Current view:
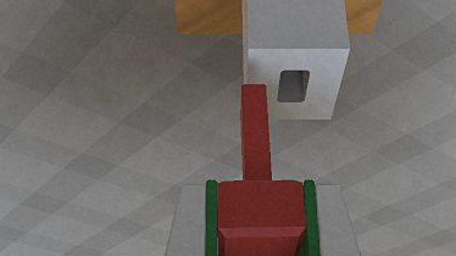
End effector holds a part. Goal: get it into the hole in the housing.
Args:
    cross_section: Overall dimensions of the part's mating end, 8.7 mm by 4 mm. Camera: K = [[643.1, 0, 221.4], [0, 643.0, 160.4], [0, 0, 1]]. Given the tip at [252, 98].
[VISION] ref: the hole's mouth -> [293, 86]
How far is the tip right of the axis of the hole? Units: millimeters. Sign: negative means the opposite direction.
-7
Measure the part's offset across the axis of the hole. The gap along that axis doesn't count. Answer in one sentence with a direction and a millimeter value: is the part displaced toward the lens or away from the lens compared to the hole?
It is displaced 7 mm toward the lens.
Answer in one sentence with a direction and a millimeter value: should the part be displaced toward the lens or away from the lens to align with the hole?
It should be displaced 7 mm away from the lens.
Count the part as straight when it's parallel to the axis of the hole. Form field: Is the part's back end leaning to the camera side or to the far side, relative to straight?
The back end leans 2° to the camera side.
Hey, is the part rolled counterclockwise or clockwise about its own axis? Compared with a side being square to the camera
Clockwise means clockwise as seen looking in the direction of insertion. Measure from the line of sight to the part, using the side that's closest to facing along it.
clockwise
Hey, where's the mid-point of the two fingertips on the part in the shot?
[258, 200]
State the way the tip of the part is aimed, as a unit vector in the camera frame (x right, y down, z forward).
[-0.01, -0.86, 0.52]
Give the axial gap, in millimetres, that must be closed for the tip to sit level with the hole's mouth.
7 mm
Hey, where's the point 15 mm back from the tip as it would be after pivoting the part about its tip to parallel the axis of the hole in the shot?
[254, 177]
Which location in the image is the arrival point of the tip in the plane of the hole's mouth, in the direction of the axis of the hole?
[251, 65]
